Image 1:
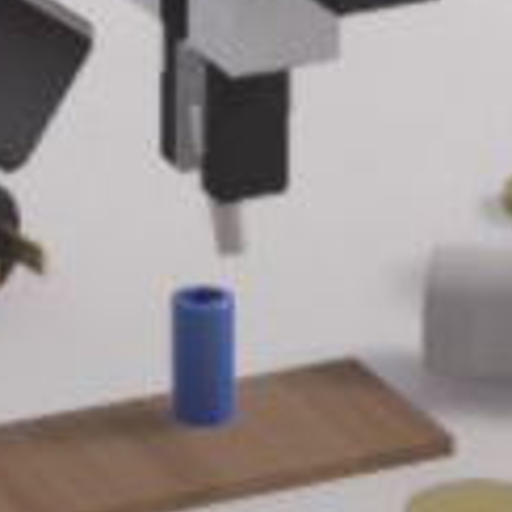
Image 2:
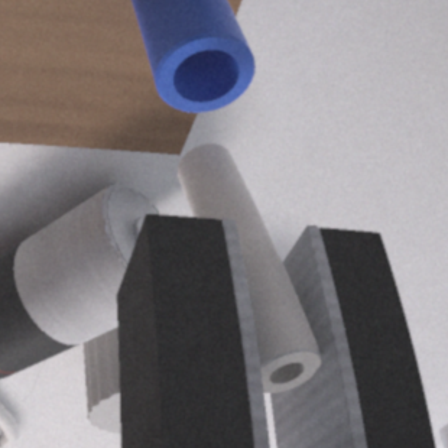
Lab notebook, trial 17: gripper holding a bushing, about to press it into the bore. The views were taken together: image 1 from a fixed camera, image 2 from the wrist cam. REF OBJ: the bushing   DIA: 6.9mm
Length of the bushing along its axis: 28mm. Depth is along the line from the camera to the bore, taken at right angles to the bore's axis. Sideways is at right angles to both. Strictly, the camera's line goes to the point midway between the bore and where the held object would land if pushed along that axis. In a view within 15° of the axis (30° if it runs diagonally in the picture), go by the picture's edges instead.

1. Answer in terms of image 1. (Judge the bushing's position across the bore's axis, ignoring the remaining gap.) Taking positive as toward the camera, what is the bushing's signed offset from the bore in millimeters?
-3.0 mm

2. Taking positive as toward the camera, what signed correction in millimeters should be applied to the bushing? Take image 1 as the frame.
+3.0 mm

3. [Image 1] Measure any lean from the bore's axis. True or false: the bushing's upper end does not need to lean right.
false

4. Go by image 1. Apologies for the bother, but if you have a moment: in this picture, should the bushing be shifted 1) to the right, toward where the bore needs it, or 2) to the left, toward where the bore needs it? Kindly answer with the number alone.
2

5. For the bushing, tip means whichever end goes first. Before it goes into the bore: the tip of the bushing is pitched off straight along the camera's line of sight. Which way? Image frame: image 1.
Away from the lens
